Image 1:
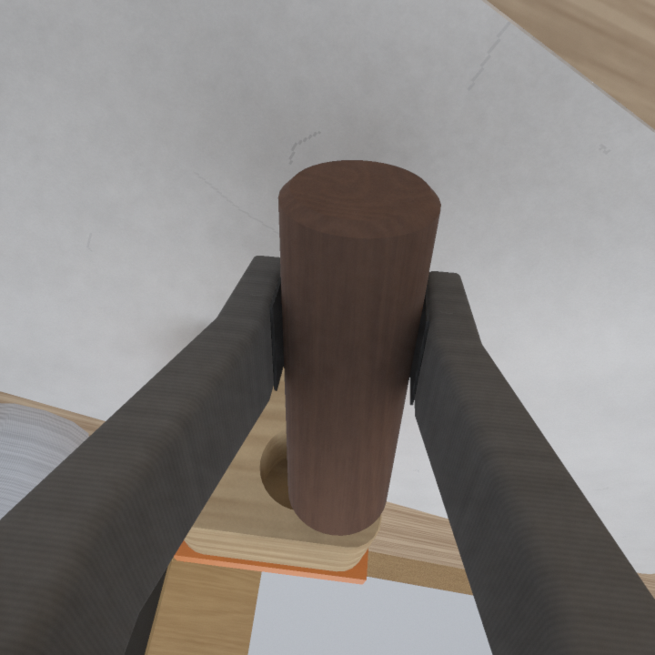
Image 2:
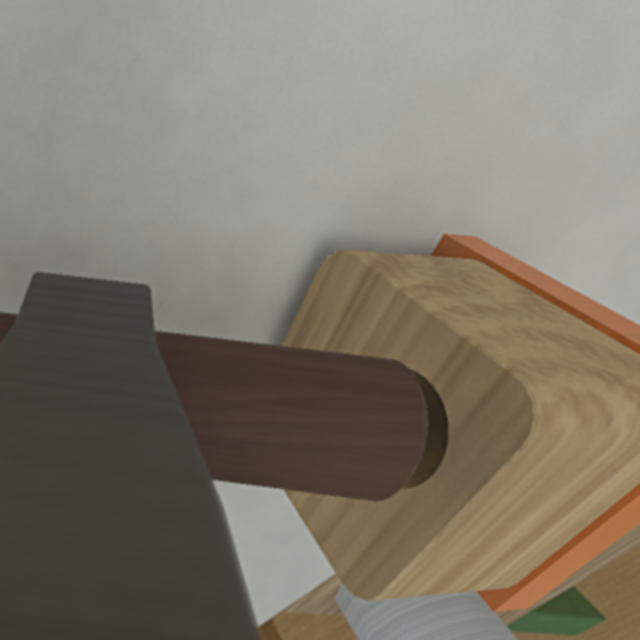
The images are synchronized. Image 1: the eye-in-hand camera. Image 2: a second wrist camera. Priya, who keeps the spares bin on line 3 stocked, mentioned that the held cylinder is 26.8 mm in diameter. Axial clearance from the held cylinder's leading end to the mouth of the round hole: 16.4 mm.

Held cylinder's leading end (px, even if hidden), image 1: (337, 492)
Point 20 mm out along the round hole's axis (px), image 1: (306, 441)
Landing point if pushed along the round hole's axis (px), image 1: (332, 508)

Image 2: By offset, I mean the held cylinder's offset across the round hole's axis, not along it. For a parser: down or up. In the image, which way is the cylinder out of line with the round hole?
down

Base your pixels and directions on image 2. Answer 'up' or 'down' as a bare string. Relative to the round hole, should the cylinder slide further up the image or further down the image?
up
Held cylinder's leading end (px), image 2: (387, 430)

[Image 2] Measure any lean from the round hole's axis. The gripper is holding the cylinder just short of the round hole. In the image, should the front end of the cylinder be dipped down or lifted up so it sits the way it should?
up

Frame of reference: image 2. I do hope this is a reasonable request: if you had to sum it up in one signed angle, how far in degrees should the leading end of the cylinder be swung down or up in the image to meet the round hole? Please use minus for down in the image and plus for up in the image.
+8°

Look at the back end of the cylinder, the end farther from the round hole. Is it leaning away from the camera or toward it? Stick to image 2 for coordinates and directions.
Away

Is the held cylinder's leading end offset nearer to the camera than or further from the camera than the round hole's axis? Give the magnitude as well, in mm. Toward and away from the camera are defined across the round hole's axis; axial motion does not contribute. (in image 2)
Nearer, 15.7 mm

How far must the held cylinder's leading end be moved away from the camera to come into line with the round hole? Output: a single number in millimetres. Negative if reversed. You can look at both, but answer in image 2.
+15.7
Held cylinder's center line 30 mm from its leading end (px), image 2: (226, 410)
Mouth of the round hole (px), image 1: (304, 465)
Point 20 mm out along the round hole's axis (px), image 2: (313, 428)
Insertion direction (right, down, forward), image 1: [-0.08, 0.56, 0.83]
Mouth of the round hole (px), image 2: (391, 427)
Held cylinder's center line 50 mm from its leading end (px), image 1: (347, 358)
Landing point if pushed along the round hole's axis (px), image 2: (458, 429)
